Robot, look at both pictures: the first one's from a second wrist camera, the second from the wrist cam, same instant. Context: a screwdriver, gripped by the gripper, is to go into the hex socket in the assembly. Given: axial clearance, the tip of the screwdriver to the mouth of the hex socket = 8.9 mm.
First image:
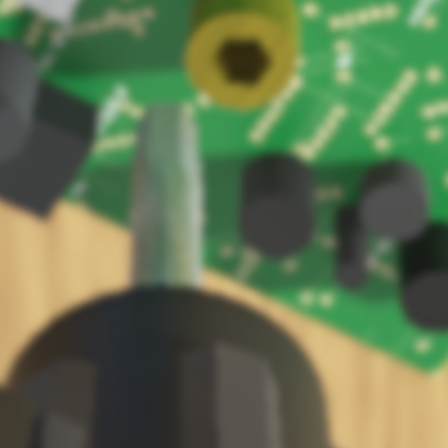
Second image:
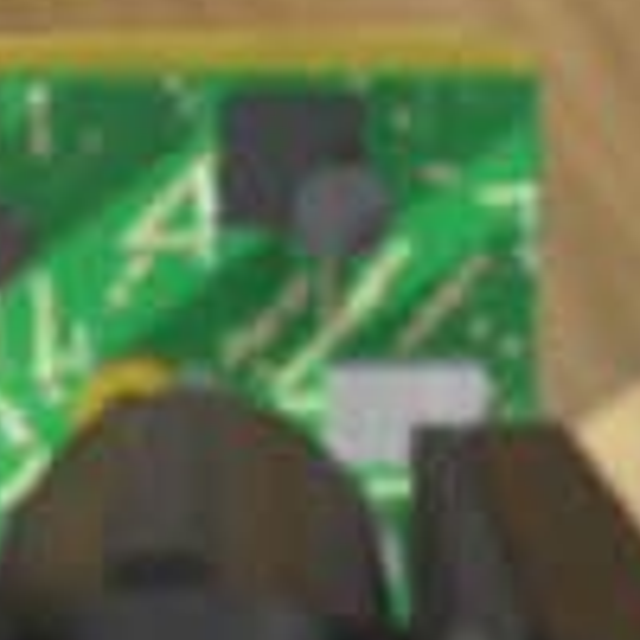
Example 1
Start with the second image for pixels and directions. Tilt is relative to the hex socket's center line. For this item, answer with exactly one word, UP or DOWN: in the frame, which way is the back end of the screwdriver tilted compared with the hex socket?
DOWN
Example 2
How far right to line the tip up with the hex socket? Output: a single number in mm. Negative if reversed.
-4.5
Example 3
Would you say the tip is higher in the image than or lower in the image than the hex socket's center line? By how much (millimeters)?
3.1 mm higher
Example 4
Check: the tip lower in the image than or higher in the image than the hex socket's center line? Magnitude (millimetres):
3.1 mm higher
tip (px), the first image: (165, 126)
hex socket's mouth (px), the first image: (241, 62)
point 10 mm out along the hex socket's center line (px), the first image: (237, 131)
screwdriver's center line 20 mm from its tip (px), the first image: (164, 265)
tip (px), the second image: (194, 394)
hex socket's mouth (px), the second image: (132, 421)
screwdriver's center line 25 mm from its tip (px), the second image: (193, 495)
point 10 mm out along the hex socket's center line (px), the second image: (128, 441)
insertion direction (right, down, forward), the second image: [-0.02, -0.17, 0.99]
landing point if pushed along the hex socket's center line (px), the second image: (195, 377)
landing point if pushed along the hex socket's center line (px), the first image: (172, 65)
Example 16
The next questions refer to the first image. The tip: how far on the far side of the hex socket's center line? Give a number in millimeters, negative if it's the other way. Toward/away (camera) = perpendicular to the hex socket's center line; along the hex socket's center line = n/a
0.8
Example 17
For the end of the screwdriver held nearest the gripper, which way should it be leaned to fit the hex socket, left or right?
left
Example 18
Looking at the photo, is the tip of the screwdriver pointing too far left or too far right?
It's pointing too far left.
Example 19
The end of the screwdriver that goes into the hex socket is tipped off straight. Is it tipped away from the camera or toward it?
away
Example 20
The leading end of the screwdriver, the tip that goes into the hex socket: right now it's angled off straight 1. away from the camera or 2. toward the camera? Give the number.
1
